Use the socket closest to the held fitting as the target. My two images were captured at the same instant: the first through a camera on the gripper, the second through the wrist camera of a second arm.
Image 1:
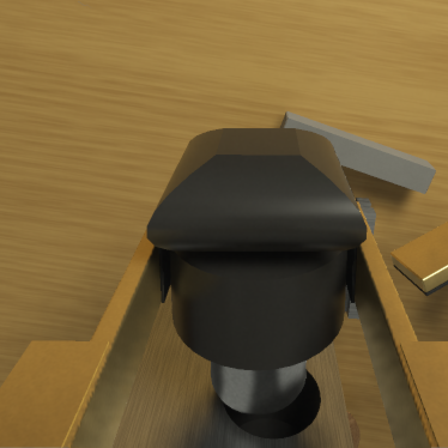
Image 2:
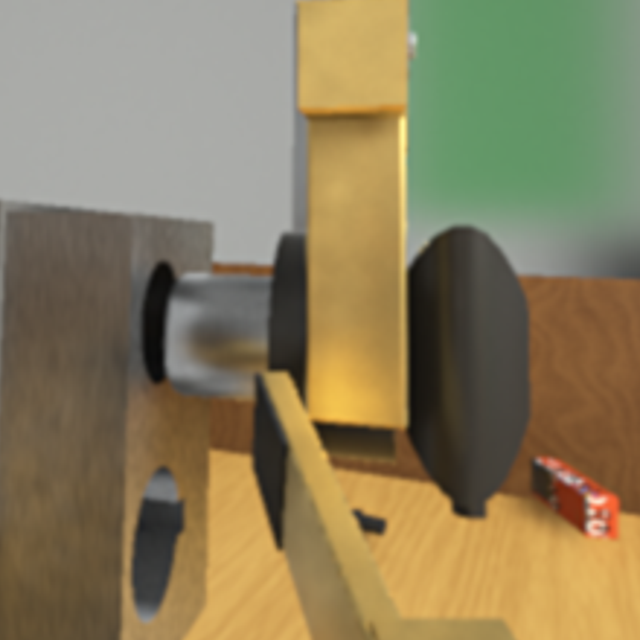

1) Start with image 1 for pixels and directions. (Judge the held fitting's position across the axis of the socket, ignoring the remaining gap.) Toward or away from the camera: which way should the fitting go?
Toward the camera

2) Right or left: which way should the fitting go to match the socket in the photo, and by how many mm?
Right, 5 mm

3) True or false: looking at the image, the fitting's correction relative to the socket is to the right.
True

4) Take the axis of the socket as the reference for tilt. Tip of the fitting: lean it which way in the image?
Left
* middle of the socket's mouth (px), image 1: [271, 393]
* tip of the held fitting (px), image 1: [258, 375]
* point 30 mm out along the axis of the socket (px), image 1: [276, 312]
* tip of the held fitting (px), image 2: [180, 333]
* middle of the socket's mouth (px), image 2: [161, 321]
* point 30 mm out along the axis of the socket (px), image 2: [276, 329]
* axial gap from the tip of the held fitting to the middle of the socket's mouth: 4 mm
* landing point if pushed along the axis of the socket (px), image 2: [166, 332]
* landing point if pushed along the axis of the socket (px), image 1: [258, 384]
